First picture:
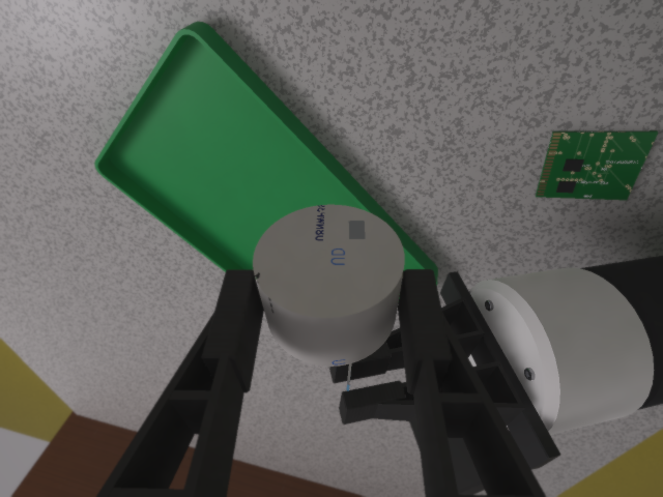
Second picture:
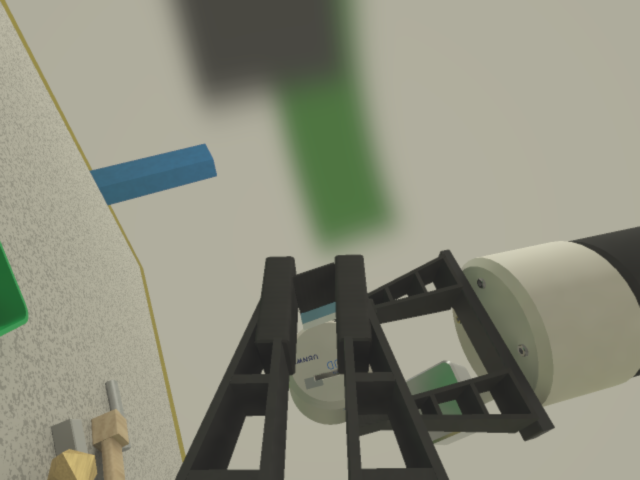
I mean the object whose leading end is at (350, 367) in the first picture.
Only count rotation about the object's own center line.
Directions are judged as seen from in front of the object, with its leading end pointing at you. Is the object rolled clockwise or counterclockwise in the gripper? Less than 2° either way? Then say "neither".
Clockwise
